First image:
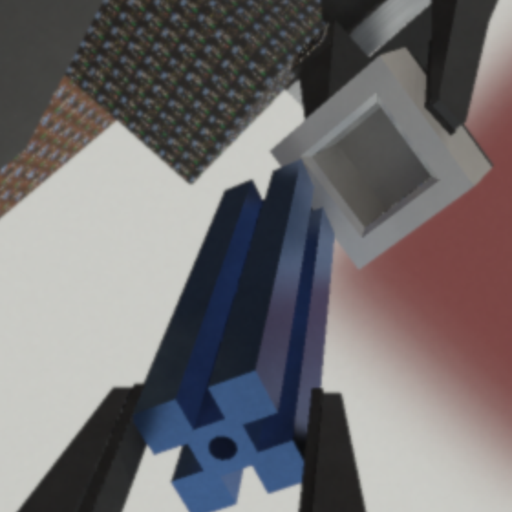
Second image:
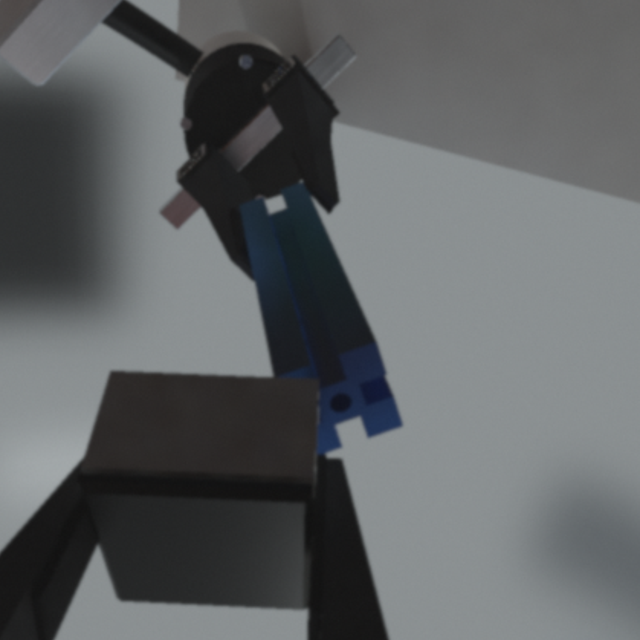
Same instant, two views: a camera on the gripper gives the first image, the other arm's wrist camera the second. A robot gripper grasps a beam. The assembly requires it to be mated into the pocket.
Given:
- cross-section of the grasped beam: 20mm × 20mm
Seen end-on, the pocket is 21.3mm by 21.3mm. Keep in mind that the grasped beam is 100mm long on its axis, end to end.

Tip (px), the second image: (340, 403)
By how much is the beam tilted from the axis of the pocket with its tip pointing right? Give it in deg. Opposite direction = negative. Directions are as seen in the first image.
-17.8
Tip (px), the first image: (280, 212)
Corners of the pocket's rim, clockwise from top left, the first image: (309, 157), (375, 102), (430, 178), (362, 229)
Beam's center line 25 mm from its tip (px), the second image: (320, 342)
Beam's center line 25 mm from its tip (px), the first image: (270, 251)
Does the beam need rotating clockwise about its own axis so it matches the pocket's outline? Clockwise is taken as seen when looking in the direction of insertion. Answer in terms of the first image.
No
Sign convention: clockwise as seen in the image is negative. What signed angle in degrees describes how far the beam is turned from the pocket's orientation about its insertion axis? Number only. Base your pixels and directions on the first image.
-18.1
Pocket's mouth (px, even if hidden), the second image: (221, 441)
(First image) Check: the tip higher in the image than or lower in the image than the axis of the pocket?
Lower
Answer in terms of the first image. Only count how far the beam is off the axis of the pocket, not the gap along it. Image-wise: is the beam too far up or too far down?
Too far down
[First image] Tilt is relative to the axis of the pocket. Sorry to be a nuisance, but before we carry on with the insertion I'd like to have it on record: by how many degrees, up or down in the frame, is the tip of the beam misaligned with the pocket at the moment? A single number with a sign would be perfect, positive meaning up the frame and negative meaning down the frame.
+5.2°
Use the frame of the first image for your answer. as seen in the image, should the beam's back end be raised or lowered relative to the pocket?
it should be raised.
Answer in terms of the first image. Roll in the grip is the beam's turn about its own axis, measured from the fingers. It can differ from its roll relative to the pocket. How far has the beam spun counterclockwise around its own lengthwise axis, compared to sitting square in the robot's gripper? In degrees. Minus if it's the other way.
23.6
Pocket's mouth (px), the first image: (368, 168)
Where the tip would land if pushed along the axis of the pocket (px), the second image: (340, 431)
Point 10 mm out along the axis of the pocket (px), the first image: (355, 176)
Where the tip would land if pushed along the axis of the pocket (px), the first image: (291, 205)
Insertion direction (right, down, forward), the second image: [-0.05, 0.74, -0.67]
